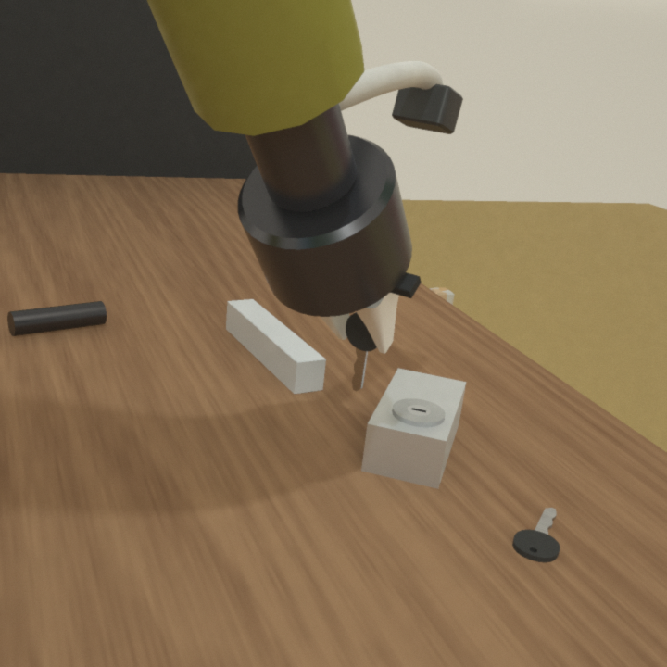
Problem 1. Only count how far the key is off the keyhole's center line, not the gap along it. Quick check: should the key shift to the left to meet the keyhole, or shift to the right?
It should shift to the right.

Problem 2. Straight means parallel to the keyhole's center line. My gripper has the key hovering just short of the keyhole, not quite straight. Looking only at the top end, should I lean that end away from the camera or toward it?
Away from the camera.

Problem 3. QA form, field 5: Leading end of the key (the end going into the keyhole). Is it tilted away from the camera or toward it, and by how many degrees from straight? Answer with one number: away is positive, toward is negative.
6°

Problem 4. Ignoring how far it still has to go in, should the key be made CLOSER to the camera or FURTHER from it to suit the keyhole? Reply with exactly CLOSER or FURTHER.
CLOSER
